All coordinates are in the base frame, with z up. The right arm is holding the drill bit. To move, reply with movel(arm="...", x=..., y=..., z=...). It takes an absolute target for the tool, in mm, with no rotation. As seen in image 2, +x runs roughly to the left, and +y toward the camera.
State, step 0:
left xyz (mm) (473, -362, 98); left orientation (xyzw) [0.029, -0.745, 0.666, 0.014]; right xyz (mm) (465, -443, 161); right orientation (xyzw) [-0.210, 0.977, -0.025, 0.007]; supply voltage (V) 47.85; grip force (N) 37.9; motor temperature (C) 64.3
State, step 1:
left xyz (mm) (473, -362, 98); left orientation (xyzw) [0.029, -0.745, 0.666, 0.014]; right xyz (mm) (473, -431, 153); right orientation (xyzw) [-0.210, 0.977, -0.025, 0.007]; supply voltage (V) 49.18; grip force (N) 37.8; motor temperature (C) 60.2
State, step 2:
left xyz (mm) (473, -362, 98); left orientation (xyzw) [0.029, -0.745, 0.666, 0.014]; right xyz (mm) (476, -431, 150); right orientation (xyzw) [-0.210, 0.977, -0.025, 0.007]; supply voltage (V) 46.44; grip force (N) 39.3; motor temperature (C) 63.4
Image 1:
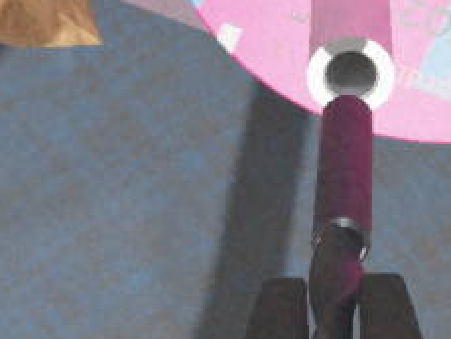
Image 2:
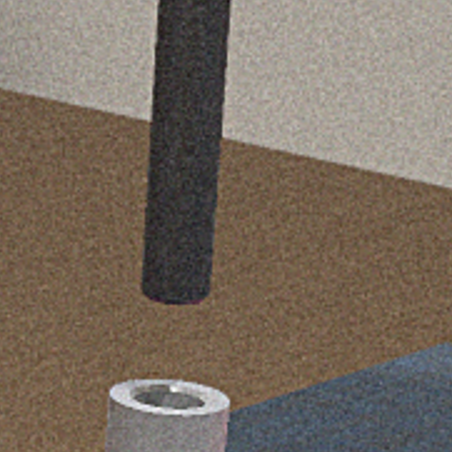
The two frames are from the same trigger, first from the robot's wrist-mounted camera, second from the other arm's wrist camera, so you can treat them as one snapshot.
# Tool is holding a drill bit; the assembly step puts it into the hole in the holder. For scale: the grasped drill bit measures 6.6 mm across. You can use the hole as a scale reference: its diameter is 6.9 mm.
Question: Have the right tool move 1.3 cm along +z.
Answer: movel(arm="right", x=476, y=-431, z=163)
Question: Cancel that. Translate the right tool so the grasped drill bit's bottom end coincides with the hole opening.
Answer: movel(arm="right", x=476, y=-431, z=140)
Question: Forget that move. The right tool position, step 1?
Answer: (473, -431, 153)
